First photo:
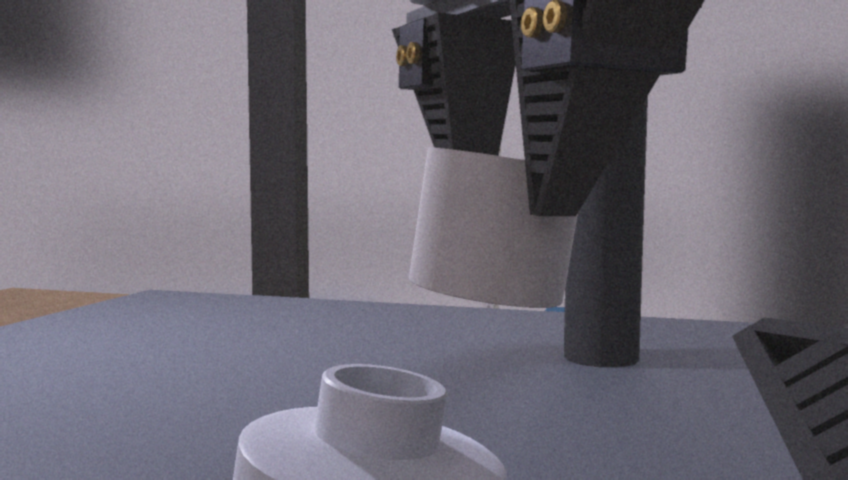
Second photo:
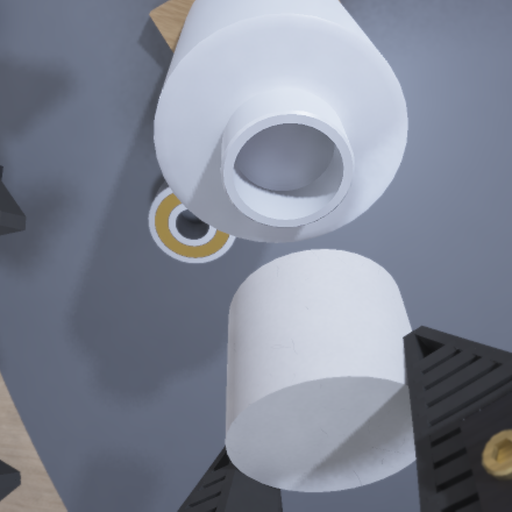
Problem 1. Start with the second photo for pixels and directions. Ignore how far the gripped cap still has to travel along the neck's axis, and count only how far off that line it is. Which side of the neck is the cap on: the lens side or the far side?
the far side
